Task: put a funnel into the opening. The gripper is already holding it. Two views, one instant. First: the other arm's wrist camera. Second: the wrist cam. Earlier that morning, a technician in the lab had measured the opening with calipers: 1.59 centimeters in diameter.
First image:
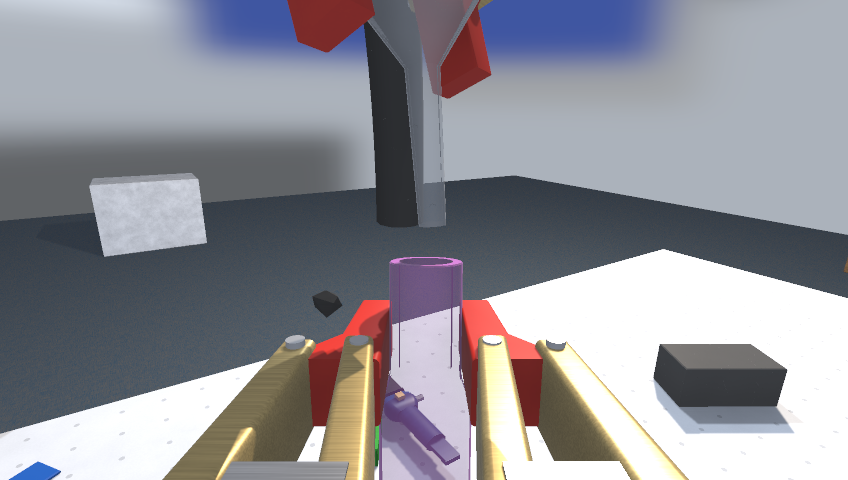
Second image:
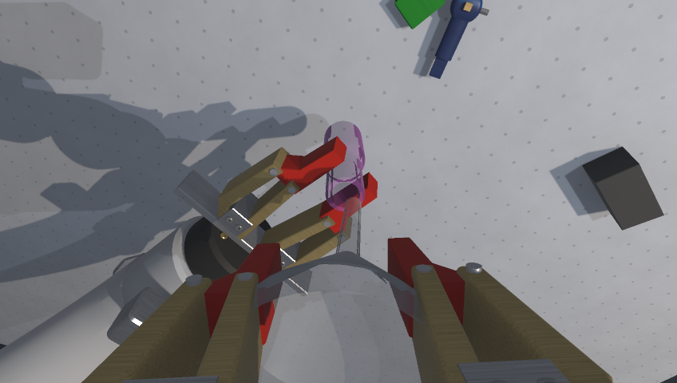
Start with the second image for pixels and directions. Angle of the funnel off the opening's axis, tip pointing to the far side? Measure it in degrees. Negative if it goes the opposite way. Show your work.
Tip at (353, 203)
50 mm back along its center line: (346, 269)
If it were straight, that would be at (358, 270)
The difference has a component of 1.8 px to the near side
At about 1.92 px/mm, that's 1.8 / 1.92 = 0.9 mm
Its back end leans asin(0.9 / 50) = 1° that way, so its tip points to the far side
Answer: 1
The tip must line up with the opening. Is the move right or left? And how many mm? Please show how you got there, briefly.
Tip at (353, 203), opening at (345, 195)
Gap along the axis ≈ 10.3 mm
Pushed straight in, it lands at (352, 193)
Its miss has a component of 7.4 px right
Scale that way ≈ 1.85 px/mm
Offset = 7.4 / 1.85 = 4.0 mm
Answer: 4.0 mm left
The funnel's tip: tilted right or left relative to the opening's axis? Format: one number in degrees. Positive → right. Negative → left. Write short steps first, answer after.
Tip at (353, 203)
50 mm back along its center line: (346, 269)
If it were straight, that would be at (358, 270)
The difference has a component of 12.3 px left
At about 2.55 px/mm, that's 12.3 / 2.55 = 4.8 mm
Its back end leans asin(4.8 / 50) = 6° that way, so its tip points right
Answer: 6
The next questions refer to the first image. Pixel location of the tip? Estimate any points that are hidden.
(432, 225)
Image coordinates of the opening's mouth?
(426, 261)
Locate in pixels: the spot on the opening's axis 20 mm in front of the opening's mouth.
(426, 192)
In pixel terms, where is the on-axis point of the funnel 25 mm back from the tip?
(427, 140)
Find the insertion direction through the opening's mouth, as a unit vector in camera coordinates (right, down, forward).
[-0.01, 1.00, 0.10]
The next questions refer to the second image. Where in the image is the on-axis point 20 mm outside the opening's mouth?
(346, 215)
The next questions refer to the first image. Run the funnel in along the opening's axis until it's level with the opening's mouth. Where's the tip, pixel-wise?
(432, 259)
